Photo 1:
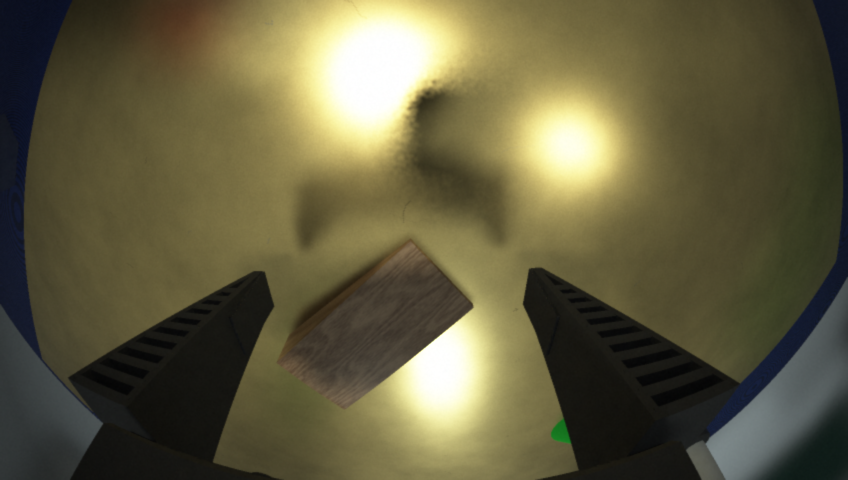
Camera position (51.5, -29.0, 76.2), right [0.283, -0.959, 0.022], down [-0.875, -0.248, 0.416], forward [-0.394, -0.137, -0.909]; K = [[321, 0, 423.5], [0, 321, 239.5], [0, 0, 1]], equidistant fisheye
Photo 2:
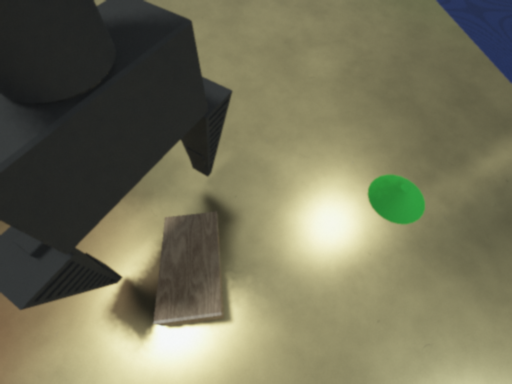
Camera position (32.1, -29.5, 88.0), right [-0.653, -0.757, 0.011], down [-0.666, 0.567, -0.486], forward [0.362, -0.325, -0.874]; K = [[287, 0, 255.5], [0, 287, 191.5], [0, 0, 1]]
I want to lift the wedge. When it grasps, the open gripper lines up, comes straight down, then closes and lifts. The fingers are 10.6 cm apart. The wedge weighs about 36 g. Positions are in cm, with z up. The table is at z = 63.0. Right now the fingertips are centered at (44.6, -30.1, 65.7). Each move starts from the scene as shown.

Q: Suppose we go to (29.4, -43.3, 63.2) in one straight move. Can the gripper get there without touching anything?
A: No

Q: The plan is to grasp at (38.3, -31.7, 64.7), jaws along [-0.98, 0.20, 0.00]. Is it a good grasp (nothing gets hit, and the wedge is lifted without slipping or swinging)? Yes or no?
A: No

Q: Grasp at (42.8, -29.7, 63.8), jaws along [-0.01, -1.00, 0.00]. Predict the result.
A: It slips out of the fingers as they lift.

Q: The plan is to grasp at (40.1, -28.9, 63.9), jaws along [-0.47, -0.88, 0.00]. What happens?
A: It's held firmly, and lifts cleanly.

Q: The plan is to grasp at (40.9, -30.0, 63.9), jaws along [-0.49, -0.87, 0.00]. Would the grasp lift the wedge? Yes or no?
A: Yes

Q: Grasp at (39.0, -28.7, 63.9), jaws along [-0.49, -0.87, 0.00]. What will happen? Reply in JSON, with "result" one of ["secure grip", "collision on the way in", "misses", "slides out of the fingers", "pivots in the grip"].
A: {"result": "secure grip"}

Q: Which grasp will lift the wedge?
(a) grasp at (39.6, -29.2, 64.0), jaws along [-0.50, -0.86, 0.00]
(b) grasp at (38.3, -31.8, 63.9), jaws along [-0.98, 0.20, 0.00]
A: (a)

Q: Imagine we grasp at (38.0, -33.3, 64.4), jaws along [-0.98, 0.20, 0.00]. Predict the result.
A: The fingers miss it, and close on air.

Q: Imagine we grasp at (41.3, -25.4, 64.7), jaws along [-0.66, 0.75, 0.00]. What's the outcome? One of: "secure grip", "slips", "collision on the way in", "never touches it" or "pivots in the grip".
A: never touches it

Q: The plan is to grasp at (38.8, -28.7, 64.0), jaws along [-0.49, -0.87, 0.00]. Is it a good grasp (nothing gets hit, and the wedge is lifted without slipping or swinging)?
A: Yes
